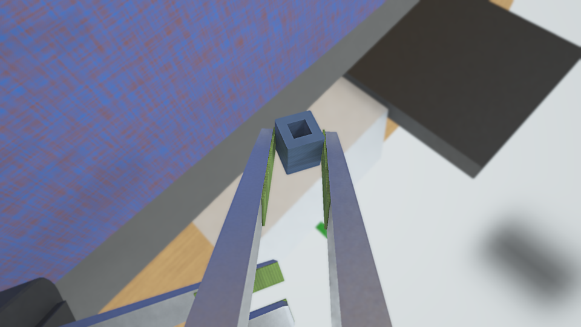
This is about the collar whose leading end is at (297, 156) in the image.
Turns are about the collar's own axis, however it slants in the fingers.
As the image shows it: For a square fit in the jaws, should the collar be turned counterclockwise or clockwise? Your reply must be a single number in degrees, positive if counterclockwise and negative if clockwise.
-23.3
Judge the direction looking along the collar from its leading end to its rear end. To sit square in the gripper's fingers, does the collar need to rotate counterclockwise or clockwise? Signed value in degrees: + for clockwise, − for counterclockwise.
-23.3
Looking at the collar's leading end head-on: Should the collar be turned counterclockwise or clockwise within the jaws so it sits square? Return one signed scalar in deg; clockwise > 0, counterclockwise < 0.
-23.3
